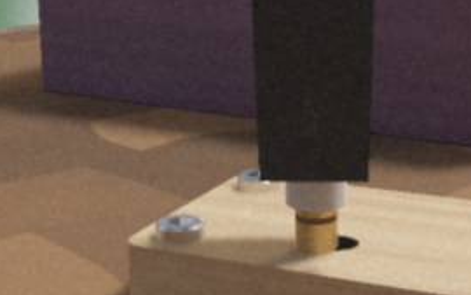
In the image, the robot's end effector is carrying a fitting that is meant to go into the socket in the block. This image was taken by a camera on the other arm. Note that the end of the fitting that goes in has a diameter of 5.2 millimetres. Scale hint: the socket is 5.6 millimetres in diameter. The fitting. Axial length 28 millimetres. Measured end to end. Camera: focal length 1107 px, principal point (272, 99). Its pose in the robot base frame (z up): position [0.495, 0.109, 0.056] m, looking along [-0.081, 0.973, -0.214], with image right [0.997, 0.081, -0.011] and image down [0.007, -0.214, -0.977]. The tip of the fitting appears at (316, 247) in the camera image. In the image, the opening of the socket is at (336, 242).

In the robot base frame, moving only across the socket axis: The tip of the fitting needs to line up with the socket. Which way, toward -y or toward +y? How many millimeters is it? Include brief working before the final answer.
Move to the right ≈ 2.5 mm, along [1.00, 0.03, 0.00]
Move away from the viewer ≈ 2.1 mm, along [-0.03, 1.00, 0.00]
y: 2.5 × 0.03 + 2.1 × 1.0 = 2.2 mm
=> 2.2 mm +y
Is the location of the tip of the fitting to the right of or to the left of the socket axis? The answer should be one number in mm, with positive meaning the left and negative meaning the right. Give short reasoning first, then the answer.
Bottom at (316, 247), socket at (336, 242)
Gap along the axis ≈ 0.1 mm
Pushed straight in, it lands at (316, 248)
Its miss has a component of 20.1 px to the left
Scale that way ≈ 8.17 px/mm
Offset = 20.1 / 8.17 = 2.5 mm
=> 2.5
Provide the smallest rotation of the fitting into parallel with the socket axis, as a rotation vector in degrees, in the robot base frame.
[0, 0, 0]
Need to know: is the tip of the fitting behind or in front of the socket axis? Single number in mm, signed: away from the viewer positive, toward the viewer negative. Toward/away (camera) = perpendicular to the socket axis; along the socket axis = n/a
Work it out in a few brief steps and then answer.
Bottom at (316, 247), socket at (336, 242)
Gap along the axis ≈ 0.1 mm
Pushed straight in, it lands at (316, 248)
Its miss has a component of 5.8 px toward the viewer
Scale that way ≈ 2.8 px/mm
Offset = 5.8 / 2.8 = 2.1 mm
=> -2.1
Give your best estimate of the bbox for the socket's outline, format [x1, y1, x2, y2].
[313, 235, 358, 250]
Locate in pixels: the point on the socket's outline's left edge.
(313, 242)
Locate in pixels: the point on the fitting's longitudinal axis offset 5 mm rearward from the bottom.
(316, 208)
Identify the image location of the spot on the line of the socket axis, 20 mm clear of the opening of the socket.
(336, 84)
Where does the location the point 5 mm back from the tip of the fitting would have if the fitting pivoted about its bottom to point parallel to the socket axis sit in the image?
(316, 208)
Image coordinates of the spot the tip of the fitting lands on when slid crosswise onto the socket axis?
(336, 241)
